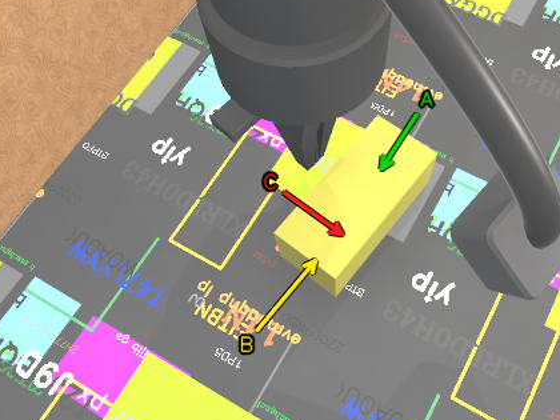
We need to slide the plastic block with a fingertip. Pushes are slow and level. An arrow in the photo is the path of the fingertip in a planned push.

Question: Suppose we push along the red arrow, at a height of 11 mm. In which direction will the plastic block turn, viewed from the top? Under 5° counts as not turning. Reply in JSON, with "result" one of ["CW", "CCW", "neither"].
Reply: {"result": "CCW"}

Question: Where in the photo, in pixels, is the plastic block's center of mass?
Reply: (356, 205)

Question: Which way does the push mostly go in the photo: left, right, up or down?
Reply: right

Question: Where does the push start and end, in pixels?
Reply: From (284, 192) to (341, 234)
